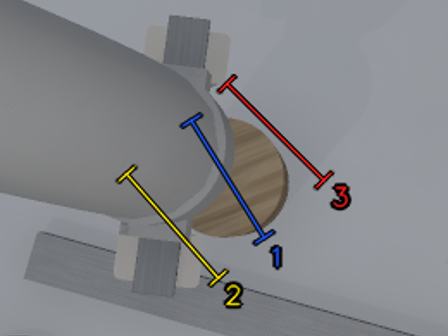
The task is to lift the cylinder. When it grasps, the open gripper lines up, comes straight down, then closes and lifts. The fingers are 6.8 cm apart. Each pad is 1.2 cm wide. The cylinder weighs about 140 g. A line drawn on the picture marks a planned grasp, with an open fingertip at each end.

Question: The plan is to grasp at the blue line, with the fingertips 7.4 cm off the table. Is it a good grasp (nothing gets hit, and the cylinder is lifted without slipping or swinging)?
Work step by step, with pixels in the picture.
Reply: Open fingertips: (191, 120) and (264, 237)
Way in: clear.
The fingers overlap it by 1.4 cm from their tips.
Width at the pads: 5.7 cm
Once gripped, the pads press on it head-on.
Weight: about 140 g
Center of mass: (230, 180), 0.1 cm horizontally from the middle of where it's gripped
The pads can hold that.
Answer: Yes
